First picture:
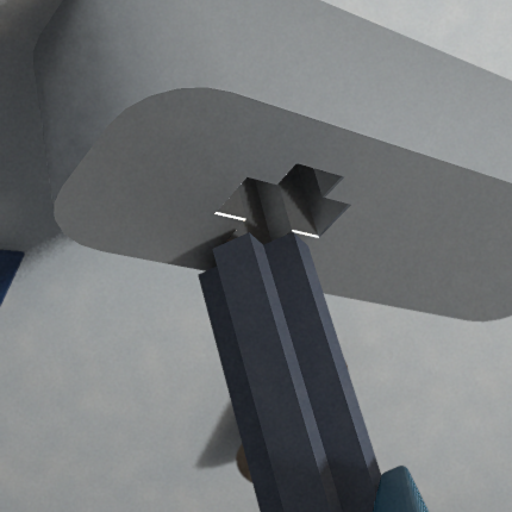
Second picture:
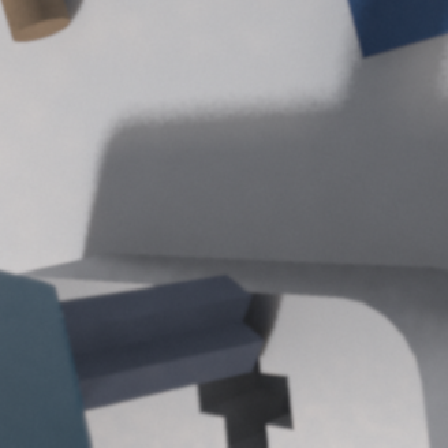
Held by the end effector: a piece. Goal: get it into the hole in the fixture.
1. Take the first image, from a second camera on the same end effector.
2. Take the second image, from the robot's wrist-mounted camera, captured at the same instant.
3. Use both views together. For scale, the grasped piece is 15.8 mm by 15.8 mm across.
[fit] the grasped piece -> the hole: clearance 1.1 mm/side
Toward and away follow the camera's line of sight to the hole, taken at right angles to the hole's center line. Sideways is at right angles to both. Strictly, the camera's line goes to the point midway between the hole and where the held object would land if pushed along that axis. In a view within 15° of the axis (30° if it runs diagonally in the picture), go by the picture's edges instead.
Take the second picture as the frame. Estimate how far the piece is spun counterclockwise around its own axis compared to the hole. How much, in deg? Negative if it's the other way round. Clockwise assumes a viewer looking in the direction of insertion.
-30.8

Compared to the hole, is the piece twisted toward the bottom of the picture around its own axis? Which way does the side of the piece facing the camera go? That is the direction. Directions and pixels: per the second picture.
Yes

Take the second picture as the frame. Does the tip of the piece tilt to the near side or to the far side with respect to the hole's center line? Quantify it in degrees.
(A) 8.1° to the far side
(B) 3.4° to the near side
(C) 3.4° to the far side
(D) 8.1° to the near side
B

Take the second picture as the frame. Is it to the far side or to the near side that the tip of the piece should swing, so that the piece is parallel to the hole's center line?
Far side

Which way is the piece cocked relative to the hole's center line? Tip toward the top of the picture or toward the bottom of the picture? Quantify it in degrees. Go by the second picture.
Down, 4.7°
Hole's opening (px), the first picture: (284, 209)
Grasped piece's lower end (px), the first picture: (253, 260)
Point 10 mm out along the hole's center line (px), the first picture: (300, 263)
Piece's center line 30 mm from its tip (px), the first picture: (306, 441)
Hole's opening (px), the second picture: (241, 394)
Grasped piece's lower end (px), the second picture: (223, 325)
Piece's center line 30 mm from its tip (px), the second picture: (83, 353)
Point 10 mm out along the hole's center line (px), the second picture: (203, 410)
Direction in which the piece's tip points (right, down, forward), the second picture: [0.80, 0.01, 0.59]
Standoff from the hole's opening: 1 mm
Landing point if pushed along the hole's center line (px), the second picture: (226, 324)
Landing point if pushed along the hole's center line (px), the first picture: (252, 255)
